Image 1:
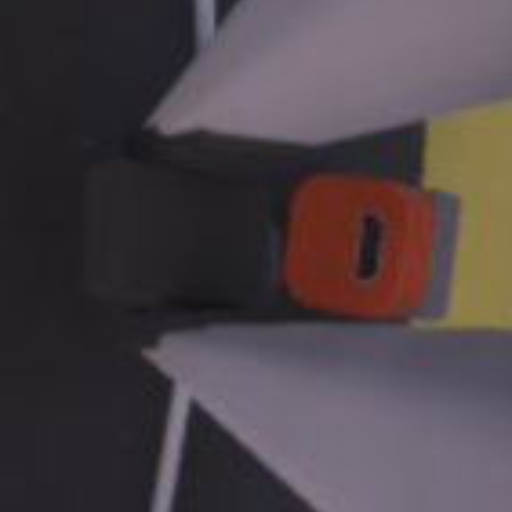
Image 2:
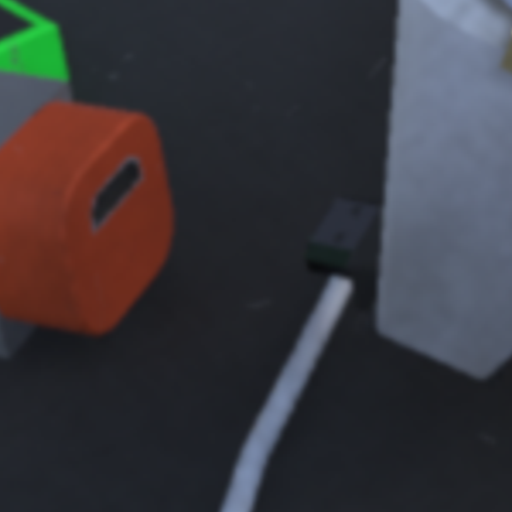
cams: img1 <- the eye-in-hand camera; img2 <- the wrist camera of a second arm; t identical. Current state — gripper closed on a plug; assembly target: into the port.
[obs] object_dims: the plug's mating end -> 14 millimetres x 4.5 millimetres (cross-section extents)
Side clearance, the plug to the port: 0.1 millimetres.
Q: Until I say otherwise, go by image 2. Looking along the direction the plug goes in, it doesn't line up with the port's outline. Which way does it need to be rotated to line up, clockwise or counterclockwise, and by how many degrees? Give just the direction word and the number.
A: clockwise 9
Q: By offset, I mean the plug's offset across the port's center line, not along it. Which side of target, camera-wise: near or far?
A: Far.
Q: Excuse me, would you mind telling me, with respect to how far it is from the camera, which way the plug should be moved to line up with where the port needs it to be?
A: Nearer the camera
